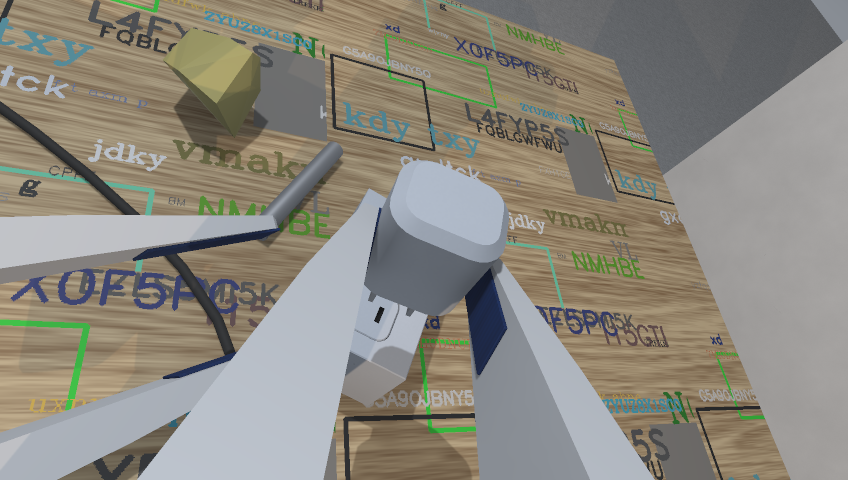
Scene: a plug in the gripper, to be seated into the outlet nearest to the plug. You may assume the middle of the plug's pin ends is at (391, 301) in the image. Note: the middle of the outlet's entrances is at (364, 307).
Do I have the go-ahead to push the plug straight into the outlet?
No. Swing the plug's back end 5° right and 3° toward the bottom of the picture, pivoting on its tip. Roll it 5° clockwise, as seen from its back end. Shift the plug 2.2 mm right and 11.9 mm toward the top of the picture. Then guide it straight in.
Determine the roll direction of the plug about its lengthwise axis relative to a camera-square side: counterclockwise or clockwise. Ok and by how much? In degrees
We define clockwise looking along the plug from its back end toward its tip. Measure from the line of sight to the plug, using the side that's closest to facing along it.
15° counterclockwise
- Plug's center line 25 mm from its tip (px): (418, 260)
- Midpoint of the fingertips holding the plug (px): (423, 249)
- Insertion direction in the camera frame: [-0.43, 0.48, 0.76]
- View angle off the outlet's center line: 31°
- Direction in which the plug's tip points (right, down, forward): [-0.35, 0.55, 0.76]
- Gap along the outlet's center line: 32.3 mm
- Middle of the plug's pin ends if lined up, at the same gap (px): (398, 269)
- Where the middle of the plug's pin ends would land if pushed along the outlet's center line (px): (357, 335)
